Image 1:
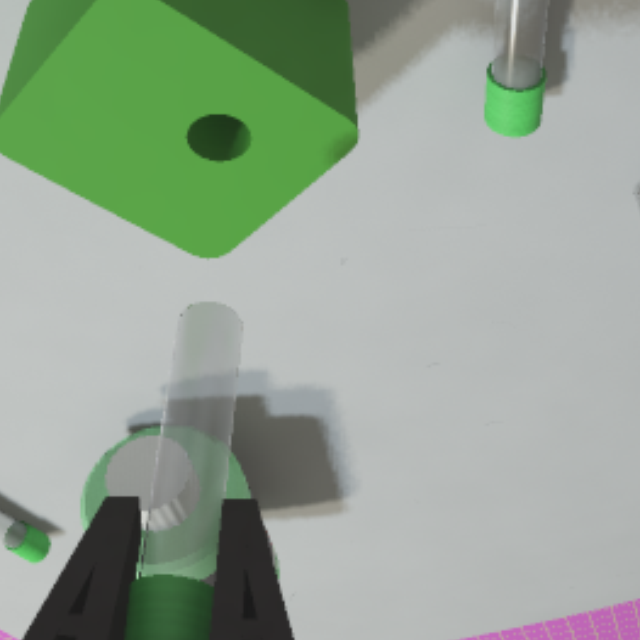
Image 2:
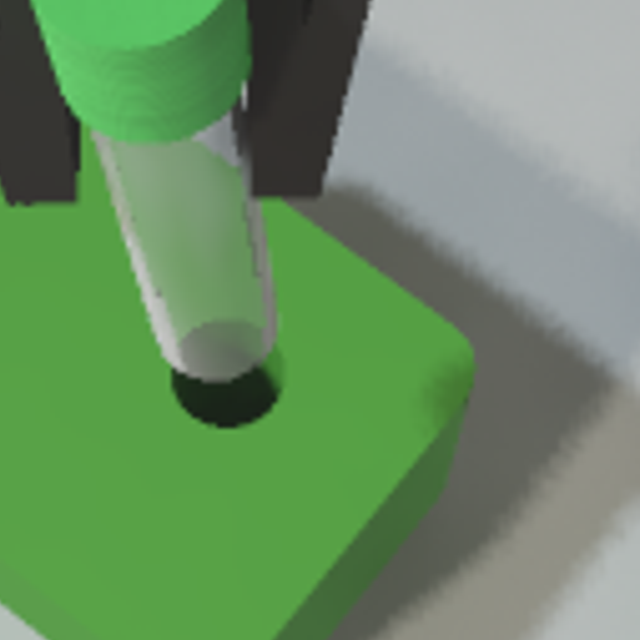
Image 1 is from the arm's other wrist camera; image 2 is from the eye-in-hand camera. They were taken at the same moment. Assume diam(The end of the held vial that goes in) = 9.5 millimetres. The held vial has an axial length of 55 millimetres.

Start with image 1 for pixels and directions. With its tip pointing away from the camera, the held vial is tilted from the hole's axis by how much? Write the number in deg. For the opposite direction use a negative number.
1.4
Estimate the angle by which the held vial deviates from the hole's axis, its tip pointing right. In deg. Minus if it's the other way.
3.4
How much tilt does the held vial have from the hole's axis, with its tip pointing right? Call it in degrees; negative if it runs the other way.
3.4
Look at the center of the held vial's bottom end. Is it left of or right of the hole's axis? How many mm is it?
Right, 0.4 mm
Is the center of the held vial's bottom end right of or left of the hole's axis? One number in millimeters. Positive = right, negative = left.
0.4
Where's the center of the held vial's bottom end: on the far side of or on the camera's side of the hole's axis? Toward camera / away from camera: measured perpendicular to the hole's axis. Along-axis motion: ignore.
Far side
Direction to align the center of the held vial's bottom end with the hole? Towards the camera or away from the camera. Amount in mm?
Towards, 6.7 mm
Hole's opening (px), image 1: [219, 138]
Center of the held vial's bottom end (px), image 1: [211, 320]
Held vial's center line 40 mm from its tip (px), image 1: [178, 569]
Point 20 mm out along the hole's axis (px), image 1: [213, 230]
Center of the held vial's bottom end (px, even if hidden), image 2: [217, 326]
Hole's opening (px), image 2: [227, 373]
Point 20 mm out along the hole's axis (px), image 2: [222, 296]
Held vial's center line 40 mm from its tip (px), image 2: [160, 84]
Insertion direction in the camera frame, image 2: [-0.02, 0.29, 0.96]
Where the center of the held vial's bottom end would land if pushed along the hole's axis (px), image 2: [227, 443]
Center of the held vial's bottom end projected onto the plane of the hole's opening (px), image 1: [219, 167]
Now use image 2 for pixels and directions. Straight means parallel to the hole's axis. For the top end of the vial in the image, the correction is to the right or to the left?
right
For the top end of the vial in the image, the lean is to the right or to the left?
left
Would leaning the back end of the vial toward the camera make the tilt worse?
No
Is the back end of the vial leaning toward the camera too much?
No
